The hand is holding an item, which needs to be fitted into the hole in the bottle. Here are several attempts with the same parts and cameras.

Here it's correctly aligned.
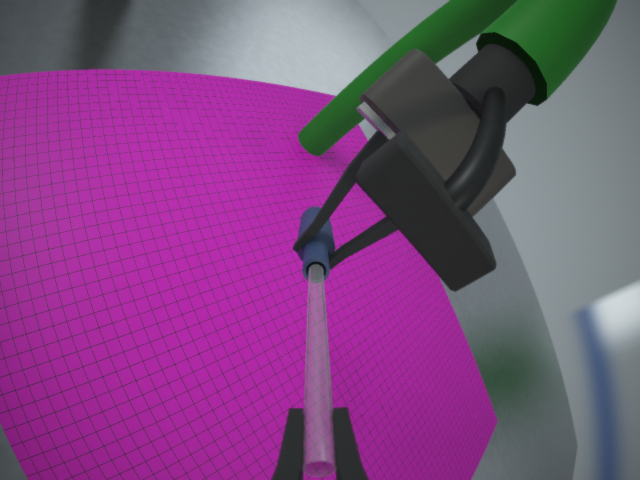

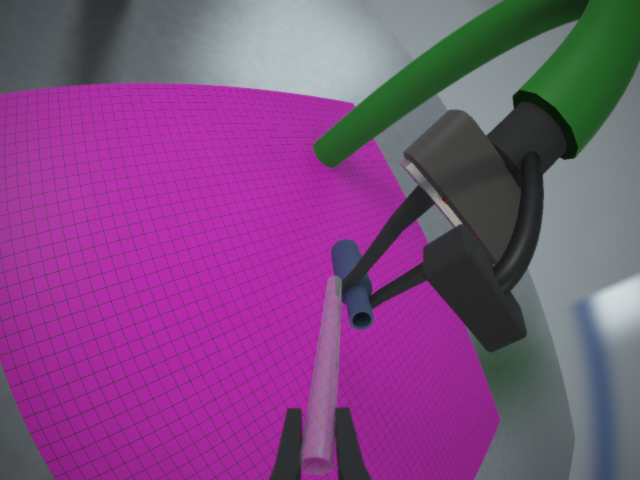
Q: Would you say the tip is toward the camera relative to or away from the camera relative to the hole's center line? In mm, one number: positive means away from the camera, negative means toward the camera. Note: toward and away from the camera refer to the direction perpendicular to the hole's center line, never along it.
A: -32.1
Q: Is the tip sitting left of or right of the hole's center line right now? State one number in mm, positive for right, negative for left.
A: -12.1
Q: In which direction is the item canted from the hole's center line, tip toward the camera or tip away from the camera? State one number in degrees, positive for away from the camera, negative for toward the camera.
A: 7
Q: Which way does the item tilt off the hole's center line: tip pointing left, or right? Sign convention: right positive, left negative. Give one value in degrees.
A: 4
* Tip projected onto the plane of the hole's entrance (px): (334,280)
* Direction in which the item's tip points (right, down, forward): [0.08, -0.24, 0.97]

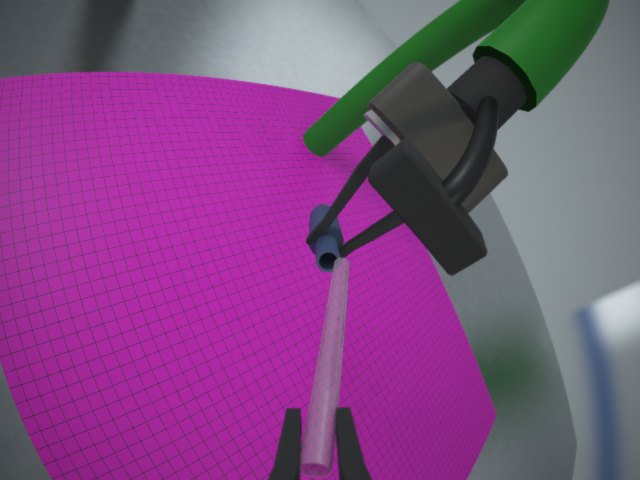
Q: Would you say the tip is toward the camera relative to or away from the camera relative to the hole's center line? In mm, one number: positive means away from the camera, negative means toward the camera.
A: -6.0
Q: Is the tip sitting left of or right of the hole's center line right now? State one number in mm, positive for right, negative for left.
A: 7.9
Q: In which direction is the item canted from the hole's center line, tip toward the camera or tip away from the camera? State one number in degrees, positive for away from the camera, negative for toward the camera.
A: -1
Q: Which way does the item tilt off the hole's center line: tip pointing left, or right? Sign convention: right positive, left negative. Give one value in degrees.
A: 8
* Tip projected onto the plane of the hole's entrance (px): (338,250)
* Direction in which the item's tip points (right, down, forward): [0.11, -0.35, 0.93]

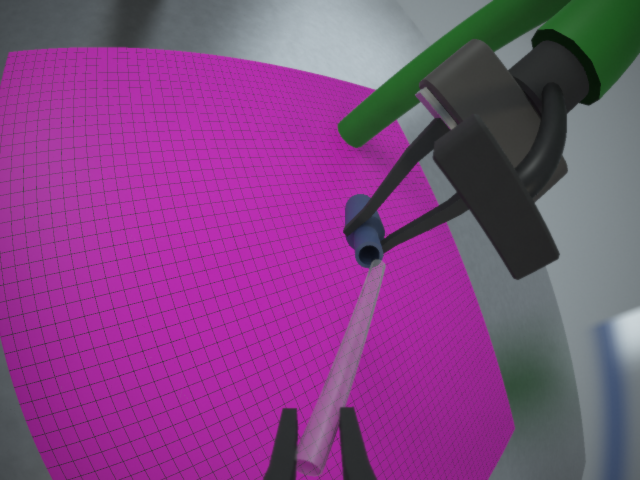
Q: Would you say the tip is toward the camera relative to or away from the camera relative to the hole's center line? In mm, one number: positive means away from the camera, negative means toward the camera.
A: 7.5
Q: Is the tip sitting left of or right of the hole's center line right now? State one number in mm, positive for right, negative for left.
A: 3.8
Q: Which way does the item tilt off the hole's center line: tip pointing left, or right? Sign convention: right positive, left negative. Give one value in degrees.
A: 12
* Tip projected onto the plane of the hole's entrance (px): (378,265)
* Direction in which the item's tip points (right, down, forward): [0.29, -0.34, 0.90]

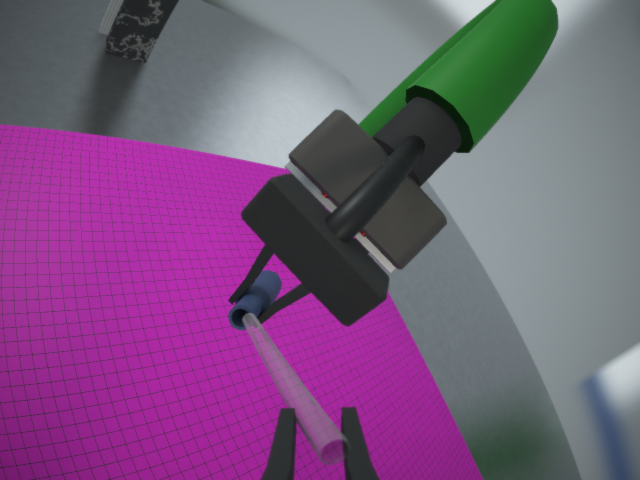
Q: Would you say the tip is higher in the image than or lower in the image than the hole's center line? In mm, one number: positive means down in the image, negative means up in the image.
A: 0.2
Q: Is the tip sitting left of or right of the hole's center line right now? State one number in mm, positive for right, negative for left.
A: 6.0
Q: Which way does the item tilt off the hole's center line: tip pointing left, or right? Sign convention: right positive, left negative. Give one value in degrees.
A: -20
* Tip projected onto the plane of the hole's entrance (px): (250,318)
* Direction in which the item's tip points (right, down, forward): [-0.36, -0.03, 0.93]

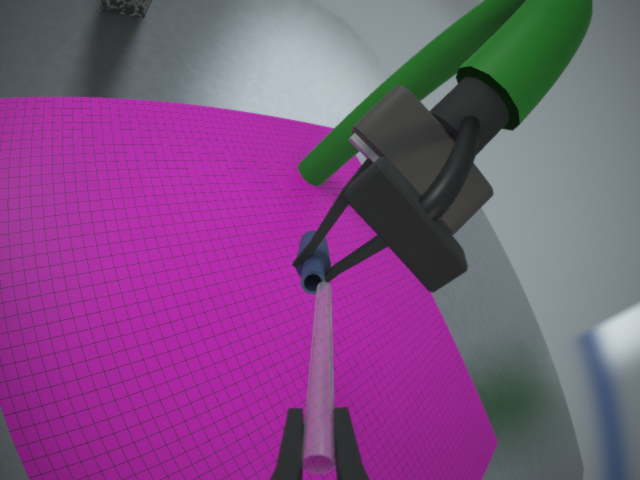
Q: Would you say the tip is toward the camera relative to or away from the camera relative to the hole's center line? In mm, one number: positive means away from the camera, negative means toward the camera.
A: -3.0
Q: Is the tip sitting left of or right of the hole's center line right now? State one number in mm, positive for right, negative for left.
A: 6.8
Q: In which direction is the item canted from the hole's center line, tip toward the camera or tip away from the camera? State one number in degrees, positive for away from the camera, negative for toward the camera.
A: 0
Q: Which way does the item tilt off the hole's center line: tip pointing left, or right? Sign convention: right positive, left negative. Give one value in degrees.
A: 2
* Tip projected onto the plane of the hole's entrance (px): (323,278)
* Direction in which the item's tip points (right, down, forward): [0.02, -0.21, 0.98]
